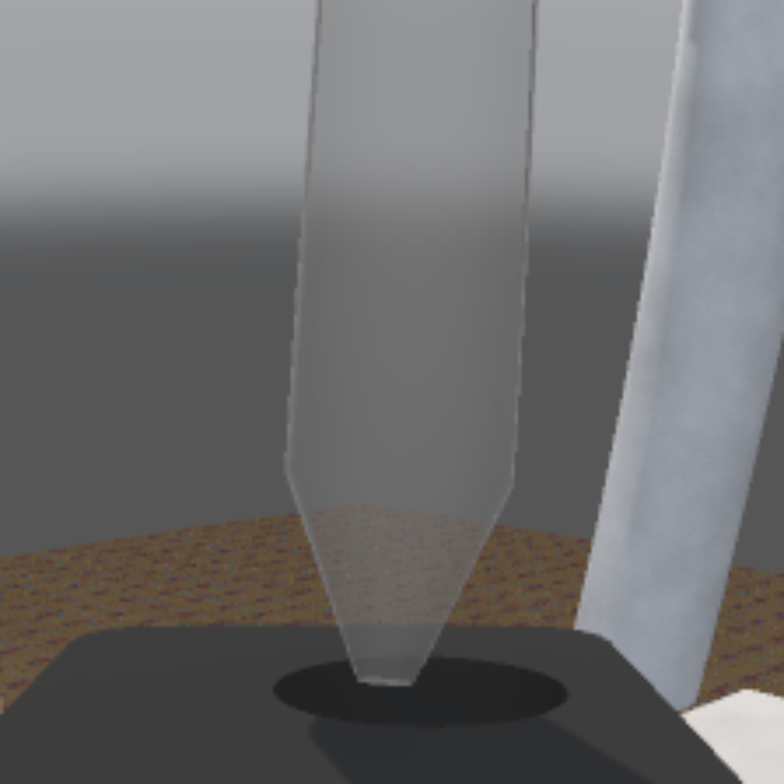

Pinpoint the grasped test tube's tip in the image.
(385, 681)
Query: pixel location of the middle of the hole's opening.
(421, 687)
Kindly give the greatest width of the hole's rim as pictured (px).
295 px
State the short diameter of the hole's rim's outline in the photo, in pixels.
71 px
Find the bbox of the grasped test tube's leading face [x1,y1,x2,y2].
[357, 677, 413, 685]
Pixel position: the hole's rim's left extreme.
(274, 686)
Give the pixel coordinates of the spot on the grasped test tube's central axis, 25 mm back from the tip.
(422, 97)
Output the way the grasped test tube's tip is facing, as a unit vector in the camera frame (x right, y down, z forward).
[-0.06, 0.99, 0.16]
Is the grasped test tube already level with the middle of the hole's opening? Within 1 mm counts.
Yes
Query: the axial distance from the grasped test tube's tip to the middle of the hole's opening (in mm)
0.3 mm
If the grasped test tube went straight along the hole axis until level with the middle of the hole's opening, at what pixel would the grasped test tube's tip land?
(385, 689)
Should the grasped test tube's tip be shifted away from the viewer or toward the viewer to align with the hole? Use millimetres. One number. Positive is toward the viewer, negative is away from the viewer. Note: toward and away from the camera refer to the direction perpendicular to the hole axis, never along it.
-0.4
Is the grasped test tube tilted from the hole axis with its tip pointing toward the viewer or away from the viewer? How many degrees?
Toward, 6.7 deg
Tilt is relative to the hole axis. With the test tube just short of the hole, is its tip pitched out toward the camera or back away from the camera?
Out toward the camera
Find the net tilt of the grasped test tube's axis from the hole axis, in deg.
7.4 deg
